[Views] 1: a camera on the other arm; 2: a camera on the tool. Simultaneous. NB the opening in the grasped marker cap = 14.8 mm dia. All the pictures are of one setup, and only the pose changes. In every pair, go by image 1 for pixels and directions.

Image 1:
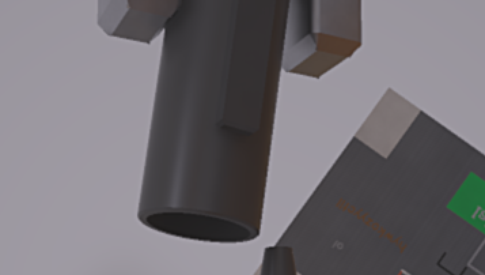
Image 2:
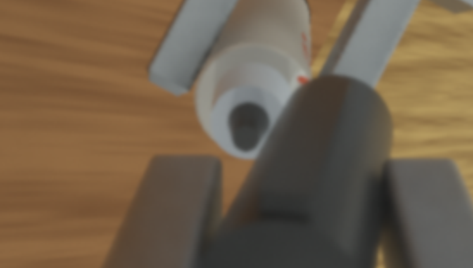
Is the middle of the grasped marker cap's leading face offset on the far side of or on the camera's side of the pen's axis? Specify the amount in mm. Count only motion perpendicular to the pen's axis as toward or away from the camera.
8.1 mm to the camera's side
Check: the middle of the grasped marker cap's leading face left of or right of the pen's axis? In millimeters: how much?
11.7 mm left
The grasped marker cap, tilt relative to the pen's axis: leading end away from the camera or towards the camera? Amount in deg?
2.6° towards
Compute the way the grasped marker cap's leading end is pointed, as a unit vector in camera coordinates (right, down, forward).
[-0.13, 0.99, -0.11]

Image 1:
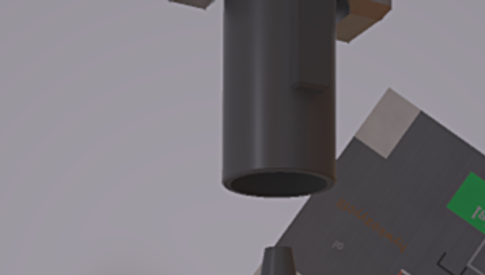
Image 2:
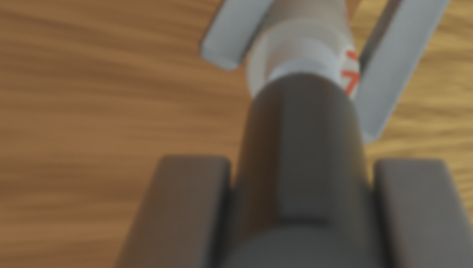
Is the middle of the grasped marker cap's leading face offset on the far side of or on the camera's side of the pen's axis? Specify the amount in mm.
0.0 mm
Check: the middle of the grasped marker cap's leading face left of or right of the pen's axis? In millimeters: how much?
0.0 mm
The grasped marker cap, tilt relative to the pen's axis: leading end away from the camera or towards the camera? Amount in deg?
0.0°
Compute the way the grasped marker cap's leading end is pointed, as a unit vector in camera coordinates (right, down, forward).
[-0.01, 1.00, -0.07]

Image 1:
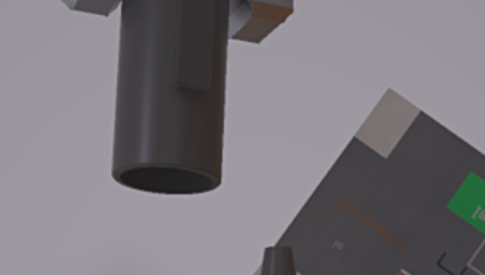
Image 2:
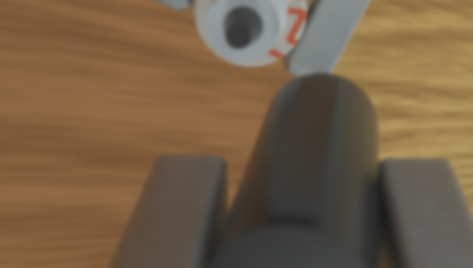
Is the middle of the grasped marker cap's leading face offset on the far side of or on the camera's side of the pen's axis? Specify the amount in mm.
4.7 mm to the far side
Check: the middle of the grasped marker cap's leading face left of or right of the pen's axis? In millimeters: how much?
17.3 mm left
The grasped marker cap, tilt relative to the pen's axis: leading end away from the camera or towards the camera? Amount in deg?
0.9° towards
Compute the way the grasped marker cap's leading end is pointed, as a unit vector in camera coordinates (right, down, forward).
[-0.04, 1.00, -0.08]

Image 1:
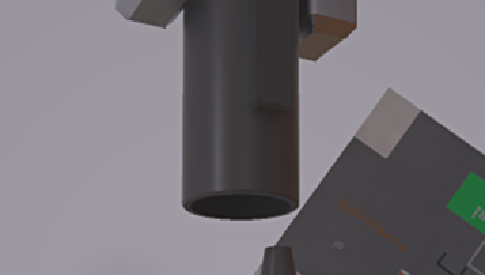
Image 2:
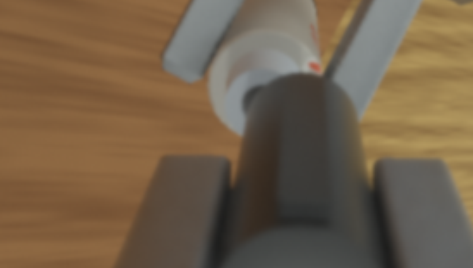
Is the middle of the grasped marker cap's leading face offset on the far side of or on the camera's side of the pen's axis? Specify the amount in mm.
3.5 mm to the camera's side
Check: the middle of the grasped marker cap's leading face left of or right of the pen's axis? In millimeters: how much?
5.7 mm left
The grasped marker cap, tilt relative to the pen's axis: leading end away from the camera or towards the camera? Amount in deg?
1.3° towards
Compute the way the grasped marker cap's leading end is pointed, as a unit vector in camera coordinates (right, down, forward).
[0.00, 1.00, -0.09]
